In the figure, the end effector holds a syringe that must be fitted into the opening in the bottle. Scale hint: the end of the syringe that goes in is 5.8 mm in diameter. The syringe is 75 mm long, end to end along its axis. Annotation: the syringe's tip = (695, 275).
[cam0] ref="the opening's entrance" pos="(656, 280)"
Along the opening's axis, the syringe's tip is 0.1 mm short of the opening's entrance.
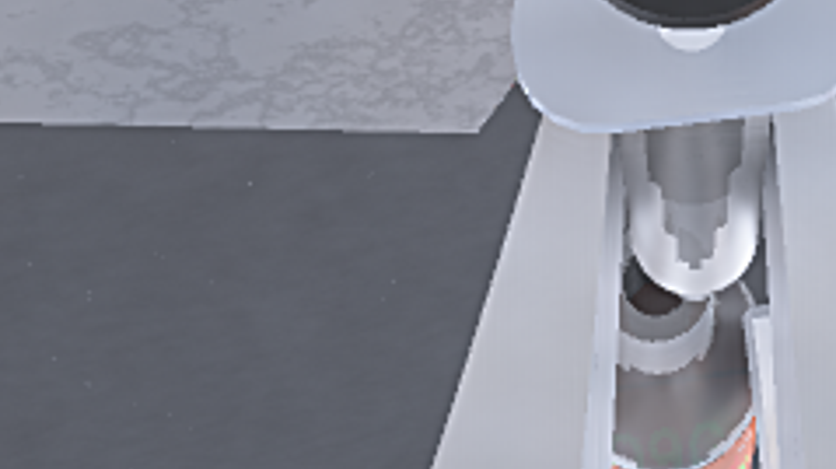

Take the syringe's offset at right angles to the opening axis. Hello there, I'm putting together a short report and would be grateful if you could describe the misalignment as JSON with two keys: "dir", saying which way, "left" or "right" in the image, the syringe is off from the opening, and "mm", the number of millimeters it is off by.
{"dir": "right", "mm": 3.7}
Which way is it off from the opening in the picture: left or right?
Right
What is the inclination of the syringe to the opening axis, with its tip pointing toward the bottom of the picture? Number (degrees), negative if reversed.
0.0
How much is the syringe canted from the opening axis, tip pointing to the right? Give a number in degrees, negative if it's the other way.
0.0
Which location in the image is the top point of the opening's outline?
(656, 245)
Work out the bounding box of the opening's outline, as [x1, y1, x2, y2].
[622, 245, 689, 316]
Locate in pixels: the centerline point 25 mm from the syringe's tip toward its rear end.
(693, 192)
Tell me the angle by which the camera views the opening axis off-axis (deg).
14.2
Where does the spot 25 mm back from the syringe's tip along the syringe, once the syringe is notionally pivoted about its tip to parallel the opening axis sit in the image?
(693, 192)
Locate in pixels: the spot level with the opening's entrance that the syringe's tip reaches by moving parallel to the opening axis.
(695, 275)
